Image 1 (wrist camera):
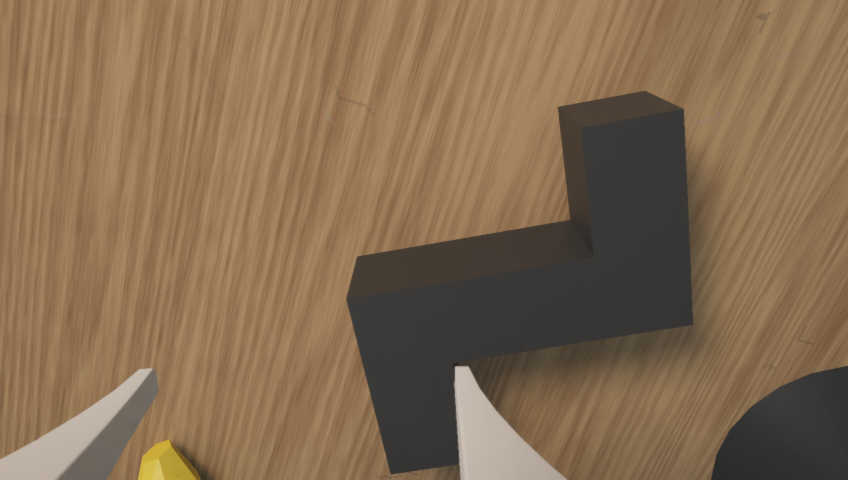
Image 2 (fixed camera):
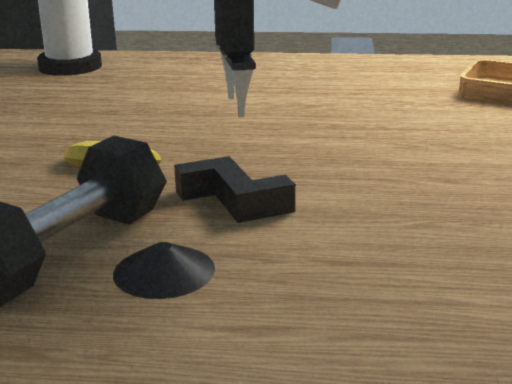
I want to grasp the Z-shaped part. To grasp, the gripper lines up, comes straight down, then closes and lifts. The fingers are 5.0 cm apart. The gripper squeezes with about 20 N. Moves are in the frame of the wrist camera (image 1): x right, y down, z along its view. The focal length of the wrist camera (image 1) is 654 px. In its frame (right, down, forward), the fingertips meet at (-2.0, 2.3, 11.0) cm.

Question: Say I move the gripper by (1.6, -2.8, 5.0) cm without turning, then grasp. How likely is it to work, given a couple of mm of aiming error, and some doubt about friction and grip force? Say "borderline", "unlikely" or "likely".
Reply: unlikely

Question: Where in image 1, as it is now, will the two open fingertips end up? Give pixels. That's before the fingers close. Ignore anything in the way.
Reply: (305, 220) and (510, 218)

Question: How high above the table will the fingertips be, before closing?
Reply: 1.5 cm

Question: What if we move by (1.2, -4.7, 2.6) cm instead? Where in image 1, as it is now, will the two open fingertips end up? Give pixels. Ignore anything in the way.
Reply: (267, 125) and (509, 122)

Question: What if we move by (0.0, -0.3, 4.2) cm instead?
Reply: (228, 330) and (444, 328)
